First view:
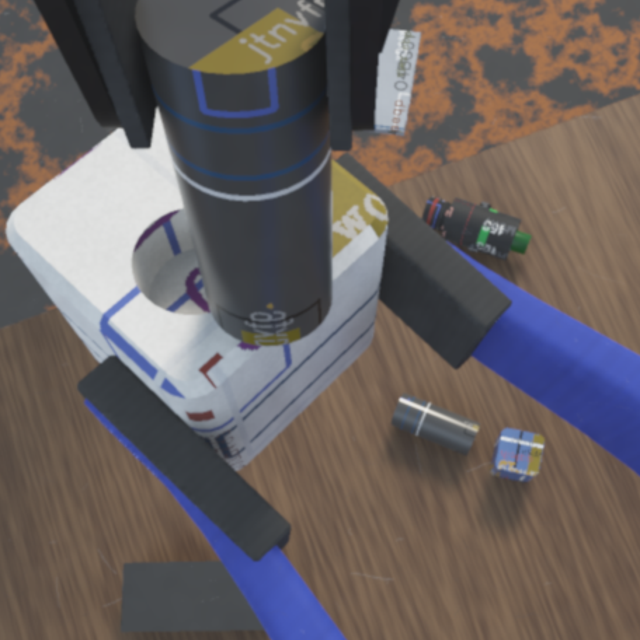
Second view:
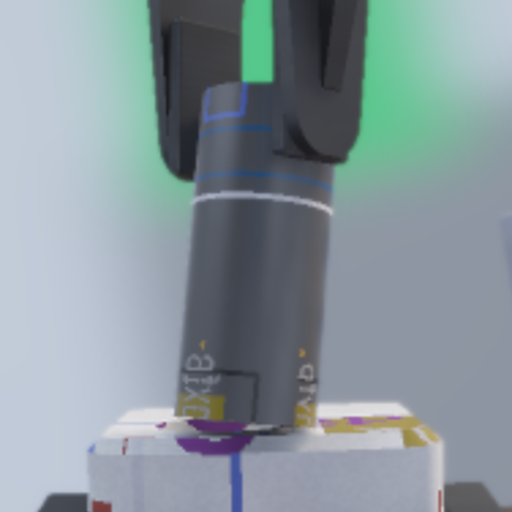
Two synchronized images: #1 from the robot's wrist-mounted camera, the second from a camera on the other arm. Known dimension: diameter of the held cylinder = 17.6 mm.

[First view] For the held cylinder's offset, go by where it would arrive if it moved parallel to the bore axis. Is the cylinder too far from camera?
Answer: No

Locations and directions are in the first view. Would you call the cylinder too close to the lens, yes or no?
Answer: Yes

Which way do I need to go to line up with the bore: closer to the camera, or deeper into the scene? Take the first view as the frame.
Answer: Deeper into the scene.

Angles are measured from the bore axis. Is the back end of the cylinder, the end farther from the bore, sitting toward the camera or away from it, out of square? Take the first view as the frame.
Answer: Away from it

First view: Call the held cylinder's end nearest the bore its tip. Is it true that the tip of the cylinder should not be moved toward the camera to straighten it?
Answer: Yes

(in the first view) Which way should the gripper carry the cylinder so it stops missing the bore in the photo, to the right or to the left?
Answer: It should carry it to the left.

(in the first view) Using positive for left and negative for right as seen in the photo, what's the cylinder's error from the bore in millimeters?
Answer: -9.4 mm

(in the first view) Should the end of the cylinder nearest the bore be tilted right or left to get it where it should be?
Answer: right

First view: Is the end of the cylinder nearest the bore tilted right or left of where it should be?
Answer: left

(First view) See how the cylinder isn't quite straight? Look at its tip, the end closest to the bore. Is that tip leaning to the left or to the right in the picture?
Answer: Left
